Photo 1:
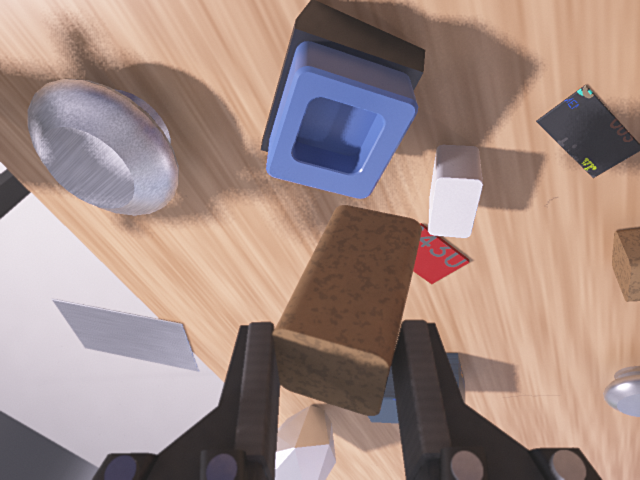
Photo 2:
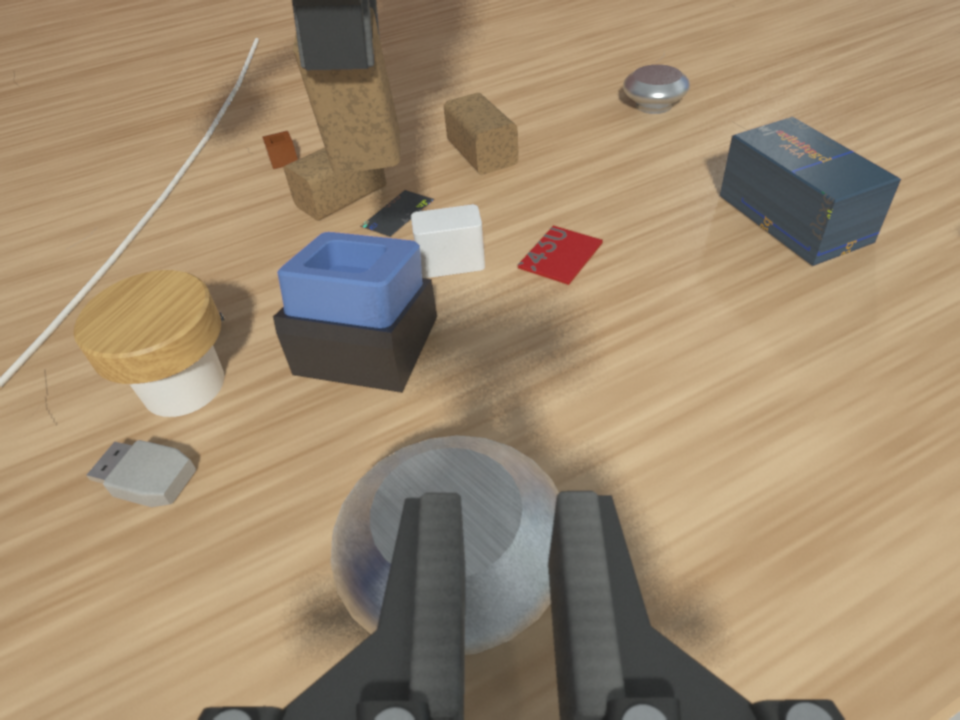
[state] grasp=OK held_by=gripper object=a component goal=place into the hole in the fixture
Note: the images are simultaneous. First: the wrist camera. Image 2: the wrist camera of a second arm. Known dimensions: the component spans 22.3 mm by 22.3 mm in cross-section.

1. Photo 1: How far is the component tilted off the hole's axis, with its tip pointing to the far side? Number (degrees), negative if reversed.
+9

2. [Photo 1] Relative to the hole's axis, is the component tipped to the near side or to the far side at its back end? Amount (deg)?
9 degrees to the near side

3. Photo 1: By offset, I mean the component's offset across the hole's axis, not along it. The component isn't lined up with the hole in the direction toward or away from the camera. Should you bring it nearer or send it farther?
Nearer

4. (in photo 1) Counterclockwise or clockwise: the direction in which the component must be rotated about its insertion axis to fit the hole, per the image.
clockwise

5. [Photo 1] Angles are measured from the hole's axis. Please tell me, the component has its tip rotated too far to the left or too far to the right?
Too far to the right.

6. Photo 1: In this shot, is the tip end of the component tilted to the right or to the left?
It's tilted to the right.

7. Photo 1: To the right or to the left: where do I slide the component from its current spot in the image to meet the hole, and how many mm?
To the left, 7.5 mm
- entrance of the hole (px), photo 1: (336, 139)
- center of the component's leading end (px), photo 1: (374, 245)
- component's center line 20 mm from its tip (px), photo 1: (354, 300)
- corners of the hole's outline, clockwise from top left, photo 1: (312, 94), (388, 117), (357, 176), (289, 158)
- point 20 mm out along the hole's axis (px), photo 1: (339, 183)
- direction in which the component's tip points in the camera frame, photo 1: [0.32, -0.63, 0.71]
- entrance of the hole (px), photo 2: (346, 255)
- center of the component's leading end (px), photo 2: (366, 149)
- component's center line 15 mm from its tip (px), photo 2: (355, 108)
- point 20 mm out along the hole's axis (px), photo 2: (339, 199)
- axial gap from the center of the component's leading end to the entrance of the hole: 33.6 mm
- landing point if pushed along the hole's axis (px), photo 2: (375, 244)
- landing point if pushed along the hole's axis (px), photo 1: (364, 164)
